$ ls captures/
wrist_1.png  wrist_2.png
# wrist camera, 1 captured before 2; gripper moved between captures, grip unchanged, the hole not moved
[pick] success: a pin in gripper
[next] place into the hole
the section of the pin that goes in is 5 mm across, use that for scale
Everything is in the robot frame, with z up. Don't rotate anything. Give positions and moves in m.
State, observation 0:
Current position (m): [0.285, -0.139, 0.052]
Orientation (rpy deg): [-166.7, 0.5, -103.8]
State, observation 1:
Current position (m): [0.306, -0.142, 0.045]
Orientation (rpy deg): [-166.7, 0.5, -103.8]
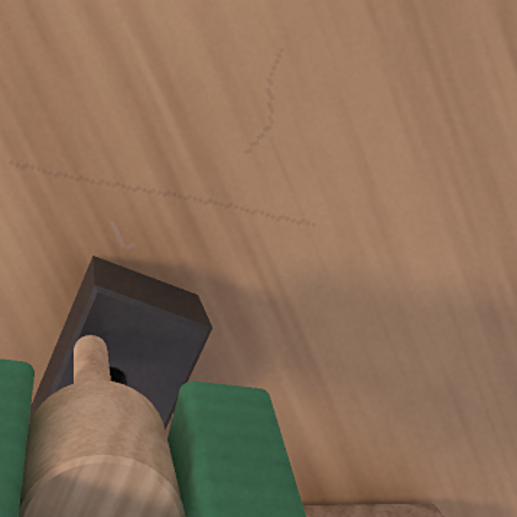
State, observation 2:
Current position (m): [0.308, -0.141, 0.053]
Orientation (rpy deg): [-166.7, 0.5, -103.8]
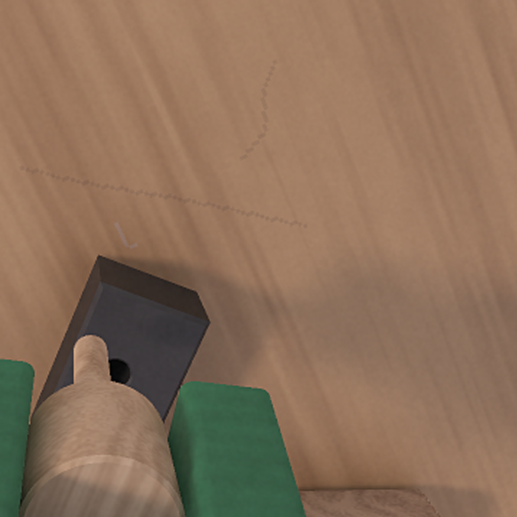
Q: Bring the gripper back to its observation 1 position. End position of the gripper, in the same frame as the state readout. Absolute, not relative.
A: [0.306, -0.142, 0.045]
